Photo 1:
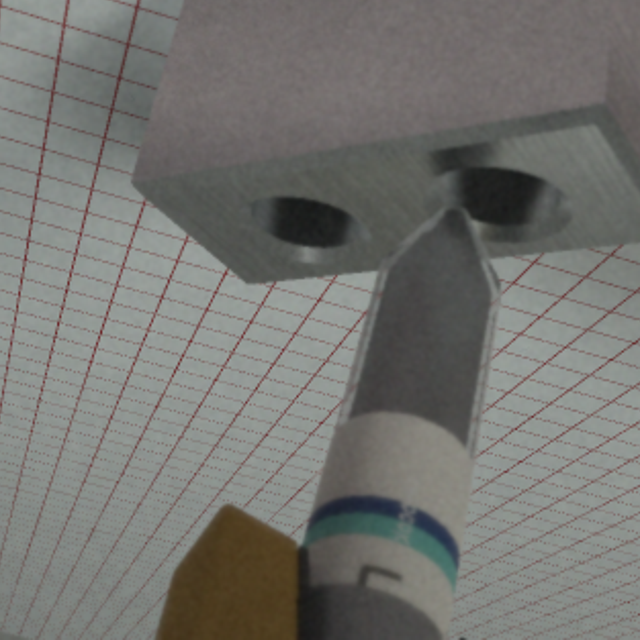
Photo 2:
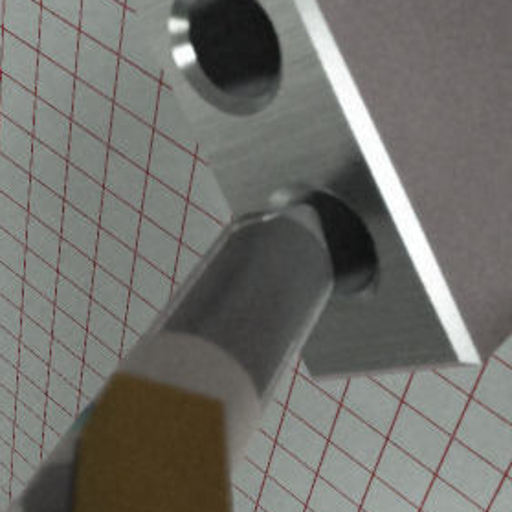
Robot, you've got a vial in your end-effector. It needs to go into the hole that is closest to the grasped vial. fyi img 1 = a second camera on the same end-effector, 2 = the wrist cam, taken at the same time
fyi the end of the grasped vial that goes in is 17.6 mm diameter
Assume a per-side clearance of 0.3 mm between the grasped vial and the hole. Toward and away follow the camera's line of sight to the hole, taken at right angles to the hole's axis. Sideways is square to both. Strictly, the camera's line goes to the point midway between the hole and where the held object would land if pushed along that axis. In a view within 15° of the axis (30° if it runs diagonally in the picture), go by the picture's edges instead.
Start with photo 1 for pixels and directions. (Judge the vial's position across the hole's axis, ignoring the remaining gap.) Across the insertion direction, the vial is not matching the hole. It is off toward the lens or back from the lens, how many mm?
Back from the lens, 1 mm.
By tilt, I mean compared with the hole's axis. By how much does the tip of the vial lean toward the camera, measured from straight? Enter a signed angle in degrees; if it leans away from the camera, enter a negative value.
-20°
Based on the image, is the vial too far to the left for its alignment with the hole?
Yes
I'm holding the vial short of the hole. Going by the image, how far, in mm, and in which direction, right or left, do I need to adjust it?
6 mm, right
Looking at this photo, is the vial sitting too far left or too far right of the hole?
It's sitting too far left.
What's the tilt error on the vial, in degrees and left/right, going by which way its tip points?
3° right
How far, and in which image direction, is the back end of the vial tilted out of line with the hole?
3° to the left
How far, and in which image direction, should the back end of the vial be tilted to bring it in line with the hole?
3° to the right
